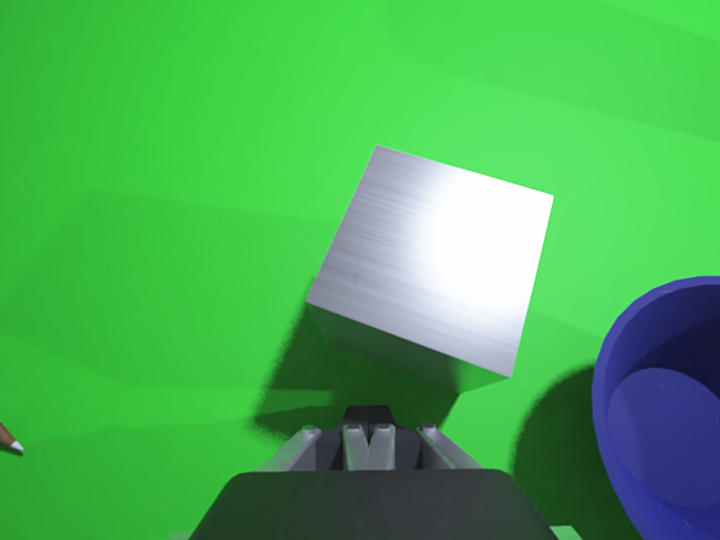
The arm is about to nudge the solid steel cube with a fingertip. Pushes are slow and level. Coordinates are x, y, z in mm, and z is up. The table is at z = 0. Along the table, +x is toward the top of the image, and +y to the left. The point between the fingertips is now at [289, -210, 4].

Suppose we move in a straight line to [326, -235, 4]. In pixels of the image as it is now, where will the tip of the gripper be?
[422, 345]

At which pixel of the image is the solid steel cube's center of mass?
[422, 280]

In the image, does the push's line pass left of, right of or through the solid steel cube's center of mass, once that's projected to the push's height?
Right of it

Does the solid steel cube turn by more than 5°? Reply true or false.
true
